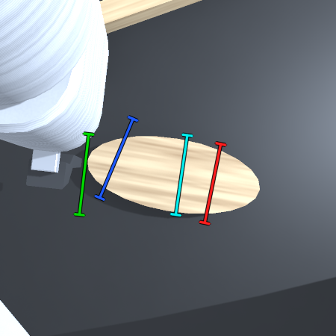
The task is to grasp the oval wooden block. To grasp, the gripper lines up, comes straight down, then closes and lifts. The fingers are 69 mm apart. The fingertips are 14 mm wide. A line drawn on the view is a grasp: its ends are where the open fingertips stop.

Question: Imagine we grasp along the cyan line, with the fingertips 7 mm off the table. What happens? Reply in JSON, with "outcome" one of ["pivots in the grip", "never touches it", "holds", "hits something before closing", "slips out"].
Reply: {"outcome": "holds"}
